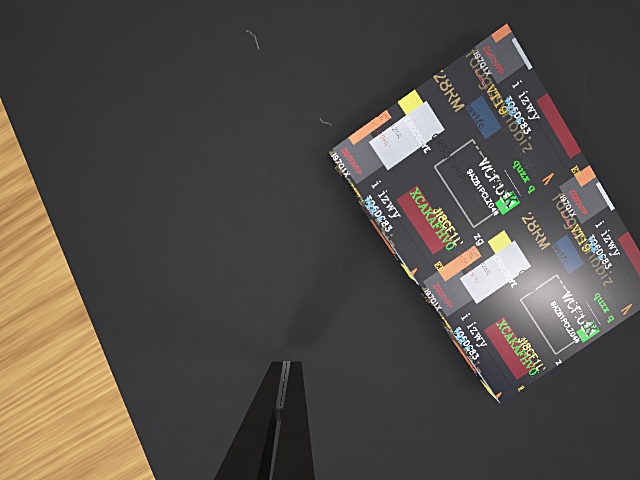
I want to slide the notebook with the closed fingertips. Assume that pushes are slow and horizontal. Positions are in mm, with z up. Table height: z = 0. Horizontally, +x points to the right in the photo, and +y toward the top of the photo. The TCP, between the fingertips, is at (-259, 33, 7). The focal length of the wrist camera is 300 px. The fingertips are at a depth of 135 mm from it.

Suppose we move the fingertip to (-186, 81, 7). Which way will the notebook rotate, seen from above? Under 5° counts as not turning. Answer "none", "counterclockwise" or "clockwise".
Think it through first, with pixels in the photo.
The push goes from (287, 366) to (450, 258).
In the photo, it goes mostly right.
The center of mass is at (495, 225).
The push's line passes through the center of mass.
Pushing right, through the center of mass, slides it with almost no turn.
Answer: none
